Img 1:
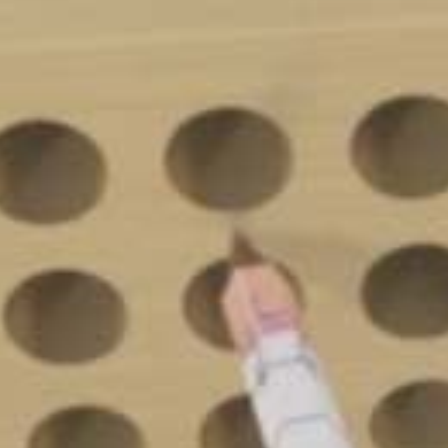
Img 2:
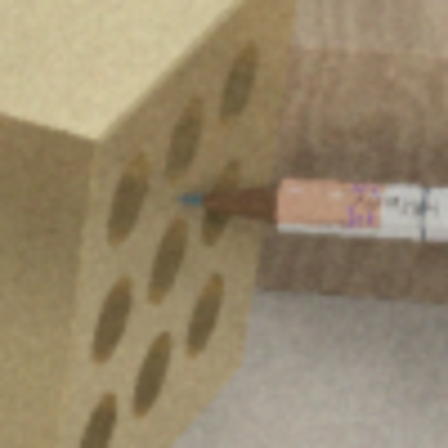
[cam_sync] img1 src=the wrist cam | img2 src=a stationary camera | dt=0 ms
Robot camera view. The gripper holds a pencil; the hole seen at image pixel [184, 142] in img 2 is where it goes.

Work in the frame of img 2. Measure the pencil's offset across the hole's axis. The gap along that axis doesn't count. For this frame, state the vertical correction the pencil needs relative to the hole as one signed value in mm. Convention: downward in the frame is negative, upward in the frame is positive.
+7.9 mm
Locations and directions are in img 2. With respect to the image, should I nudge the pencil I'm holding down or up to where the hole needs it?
up
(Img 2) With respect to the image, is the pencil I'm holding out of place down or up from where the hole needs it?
down
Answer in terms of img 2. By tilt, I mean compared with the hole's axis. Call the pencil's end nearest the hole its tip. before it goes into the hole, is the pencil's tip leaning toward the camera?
yes
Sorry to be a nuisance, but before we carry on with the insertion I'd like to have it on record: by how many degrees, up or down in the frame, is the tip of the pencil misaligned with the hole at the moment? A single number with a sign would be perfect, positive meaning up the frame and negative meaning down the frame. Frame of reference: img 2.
-13°
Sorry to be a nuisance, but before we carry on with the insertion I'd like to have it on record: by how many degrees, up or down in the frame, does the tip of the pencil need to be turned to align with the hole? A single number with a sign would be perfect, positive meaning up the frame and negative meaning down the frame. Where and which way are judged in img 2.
+13°
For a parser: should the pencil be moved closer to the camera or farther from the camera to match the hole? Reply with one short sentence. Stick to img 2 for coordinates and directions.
It should be moved closer to the camera.
